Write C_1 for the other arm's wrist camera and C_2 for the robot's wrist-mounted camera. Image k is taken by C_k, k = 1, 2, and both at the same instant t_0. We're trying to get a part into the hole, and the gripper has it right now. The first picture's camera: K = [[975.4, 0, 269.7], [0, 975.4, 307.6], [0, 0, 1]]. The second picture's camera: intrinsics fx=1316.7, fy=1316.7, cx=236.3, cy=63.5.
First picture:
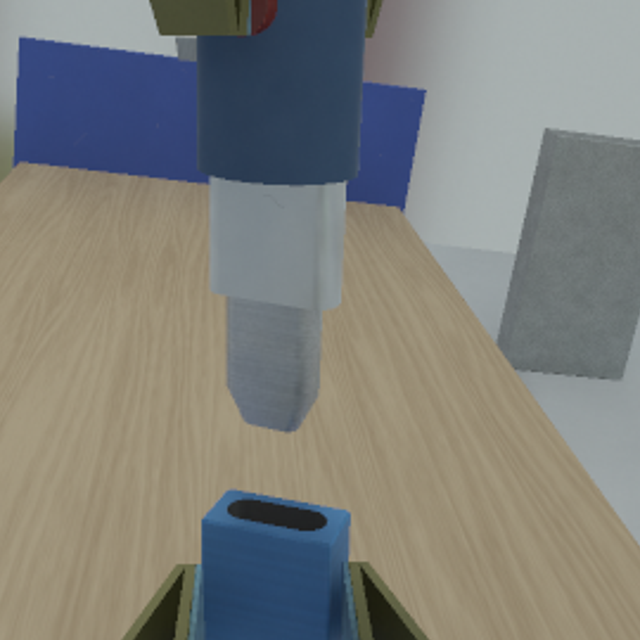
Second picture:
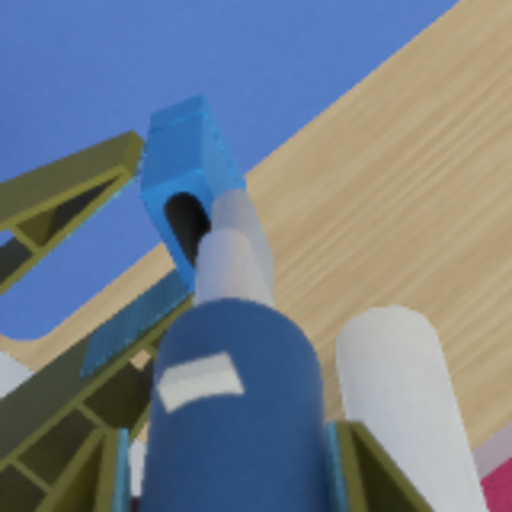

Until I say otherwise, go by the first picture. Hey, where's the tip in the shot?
(271, 423)
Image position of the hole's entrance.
(276, 514)
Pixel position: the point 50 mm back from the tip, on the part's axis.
(278, 119)
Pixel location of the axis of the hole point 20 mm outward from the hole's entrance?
(278, 395)
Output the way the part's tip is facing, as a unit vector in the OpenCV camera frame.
[-0.02, 0.94, 0.33]
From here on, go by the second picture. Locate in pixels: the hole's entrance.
(194, 232)
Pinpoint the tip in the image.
(243, 214)
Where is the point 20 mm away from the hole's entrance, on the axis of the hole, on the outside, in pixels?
(192, 295)
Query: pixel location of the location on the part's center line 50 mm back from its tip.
(238, 414)
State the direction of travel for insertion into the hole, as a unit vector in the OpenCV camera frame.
[-0.01, -0.37, 0.93]
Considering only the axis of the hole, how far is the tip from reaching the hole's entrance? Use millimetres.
10.2 mm
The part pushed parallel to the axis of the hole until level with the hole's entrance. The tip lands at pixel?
(242, 185)
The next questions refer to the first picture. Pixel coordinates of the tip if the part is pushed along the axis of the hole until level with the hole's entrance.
(270, 479)
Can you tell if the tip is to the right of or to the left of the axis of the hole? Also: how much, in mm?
left, 1.1 mm
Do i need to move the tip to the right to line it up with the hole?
yes
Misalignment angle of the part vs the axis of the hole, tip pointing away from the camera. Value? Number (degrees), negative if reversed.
2
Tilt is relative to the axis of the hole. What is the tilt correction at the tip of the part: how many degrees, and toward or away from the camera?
2° toward the camera
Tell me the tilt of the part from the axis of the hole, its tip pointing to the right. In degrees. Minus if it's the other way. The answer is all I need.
-1
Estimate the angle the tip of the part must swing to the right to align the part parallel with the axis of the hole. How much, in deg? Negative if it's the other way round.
1
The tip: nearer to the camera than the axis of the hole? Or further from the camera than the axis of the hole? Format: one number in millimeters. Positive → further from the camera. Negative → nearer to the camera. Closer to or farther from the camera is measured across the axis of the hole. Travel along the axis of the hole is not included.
12.1
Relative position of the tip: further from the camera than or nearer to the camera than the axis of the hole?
further
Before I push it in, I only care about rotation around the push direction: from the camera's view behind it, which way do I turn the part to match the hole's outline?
Counterclockwise
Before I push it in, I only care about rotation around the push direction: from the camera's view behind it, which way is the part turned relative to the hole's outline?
Clockwise
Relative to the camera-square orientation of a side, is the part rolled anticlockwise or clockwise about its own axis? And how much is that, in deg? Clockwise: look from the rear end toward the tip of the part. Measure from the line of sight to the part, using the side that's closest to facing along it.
clockwise, 24°
